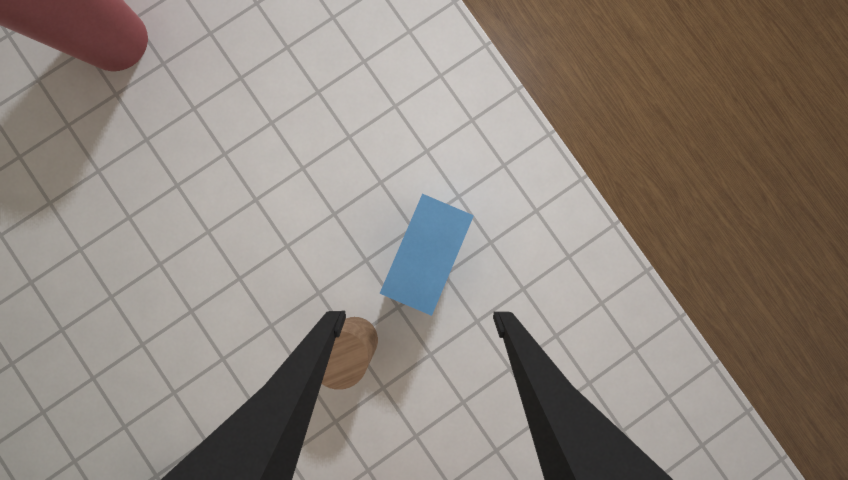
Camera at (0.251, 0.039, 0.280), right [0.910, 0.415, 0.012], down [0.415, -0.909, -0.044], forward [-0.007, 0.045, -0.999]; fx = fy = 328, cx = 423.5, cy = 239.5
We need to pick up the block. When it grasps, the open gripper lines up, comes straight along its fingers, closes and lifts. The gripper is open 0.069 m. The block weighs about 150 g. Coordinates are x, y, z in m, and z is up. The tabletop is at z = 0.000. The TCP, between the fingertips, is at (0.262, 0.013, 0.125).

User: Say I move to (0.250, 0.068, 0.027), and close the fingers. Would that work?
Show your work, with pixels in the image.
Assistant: Open fingertips: (389, 219) and (479, 220)
Their height above the table: 0.027 m
Way in: clear.
The fingers overlap it by 0.037 m from their tips.
Width at the pads: 0.047 m
Once gripped, the pads press on it about 5° from head-on.
Weight: about 150 g
Center of mass: (426, 254)
The pads can hold that.
Answer: Yes.

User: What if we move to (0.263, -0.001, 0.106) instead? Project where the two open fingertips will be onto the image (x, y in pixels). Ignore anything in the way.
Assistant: (343, 333) and (475, 333)

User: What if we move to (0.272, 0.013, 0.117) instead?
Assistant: (367, 319) and (508, 320)
